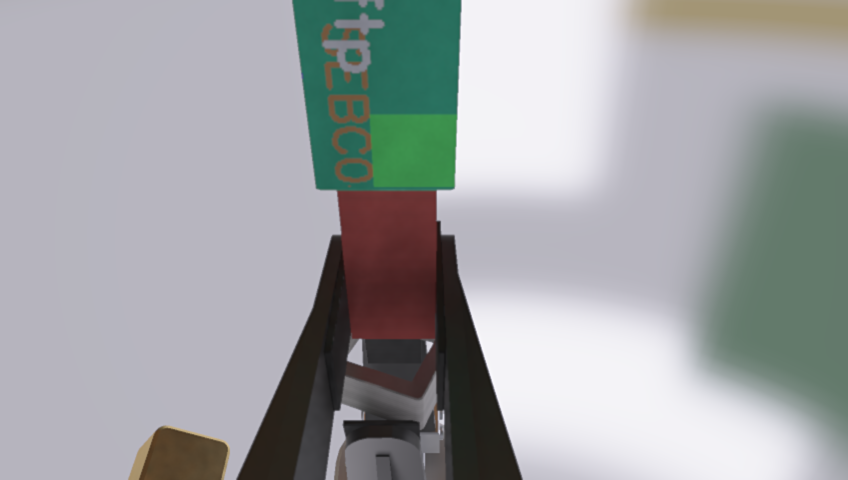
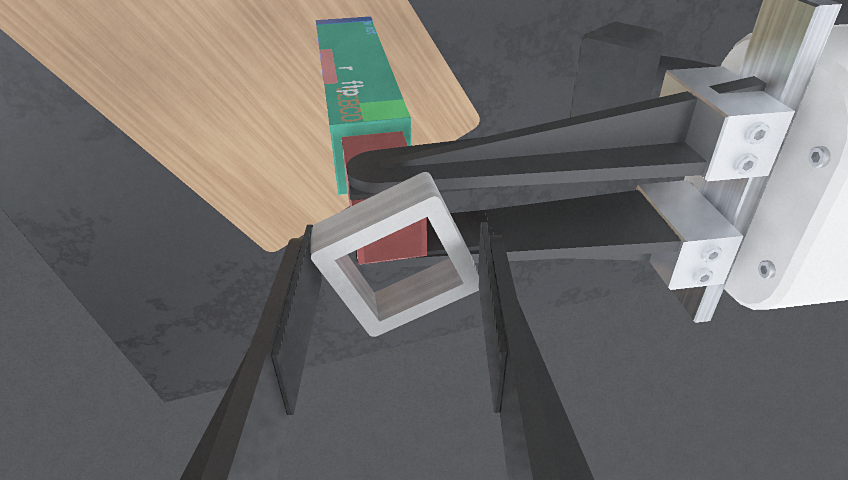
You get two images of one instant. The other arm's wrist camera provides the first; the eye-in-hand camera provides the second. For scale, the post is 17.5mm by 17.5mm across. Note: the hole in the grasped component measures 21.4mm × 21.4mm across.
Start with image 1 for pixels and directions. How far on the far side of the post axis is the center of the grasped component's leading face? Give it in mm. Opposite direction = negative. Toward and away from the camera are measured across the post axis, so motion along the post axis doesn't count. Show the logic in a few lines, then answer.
Image 1: leading end at (387, 334), post at (395, 315)
Image 2: leading end at (395, 244), post at (392, 236)
Let g be the gap along the axis, d the offset away from image 1's camera, and s the offset to the right in image 1
s ≈ -1.9 mm
In image 1 it looks 4.2 mm out along the axis: 0.73 g - 0.68 d - 0.01 s = 4.2
In image 2 it looks 0.2 mm across the axis (right is positive): -0.98 d - 0.22 s = 0.2
Solving: g = 5.9 mm, d = 0.2 mm
Answer: 0.2

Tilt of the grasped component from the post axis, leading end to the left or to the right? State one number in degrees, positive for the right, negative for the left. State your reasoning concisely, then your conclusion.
Leading end at (387, 334)
10 mm back along its center line: (389, 364)
If it were straight, that would be at (389, 364)
The difference has a component of 0.0 px to the left
At about 4.14 px/mm, that's 0.0 / 4.14 = 0.0 mm
Its rear end leans asin(0.0 / 10) = 0° that way
Answer: 0

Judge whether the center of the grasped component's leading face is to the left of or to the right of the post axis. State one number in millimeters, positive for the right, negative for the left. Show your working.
Leading end at (387, 334), post at (395, 315)
Gap along the axis ≈ 5.9 mm
Pushed straight on, it lands at (386, 315)
Its miss has a component of 8.4 px to the left
Scale that way ≈ 4.44 px/mm
Offset = 8.4 / 4.44 = 1.9 mm
Answer: -1.9

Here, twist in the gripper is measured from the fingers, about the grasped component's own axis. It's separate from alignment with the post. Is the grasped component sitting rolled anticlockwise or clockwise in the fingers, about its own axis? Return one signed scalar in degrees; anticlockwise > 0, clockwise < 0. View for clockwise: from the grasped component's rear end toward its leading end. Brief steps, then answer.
Across its leading end, its midline runs from (332, 317) to (446, 352)
Square in the fingers, that would run from (324, 334) to (450, 334)
So it's rolled about 23° anticlockwise
Answer: 23

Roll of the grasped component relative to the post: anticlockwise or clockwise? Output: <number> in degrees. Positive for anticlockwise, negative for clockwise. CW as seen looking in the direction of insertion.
23
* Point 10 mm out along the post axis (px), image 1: (396, 347)
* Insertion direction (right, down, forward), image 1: [0.00, -0.82, -0.58]
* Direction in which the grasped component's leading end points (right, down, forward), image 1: [0.00, -0.82, -0.58]
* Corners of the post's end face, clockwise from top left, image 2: (360, 215), (421, 207), (422, 255), (364, 263)
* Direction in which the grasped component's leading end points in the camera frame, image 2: [-0.19, -0.59, 0.78]
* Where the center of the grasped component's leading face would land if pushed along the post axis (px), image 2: (391, 229)

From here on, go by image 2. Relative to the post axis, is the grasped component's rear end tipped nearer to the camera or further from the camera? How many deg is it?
0°
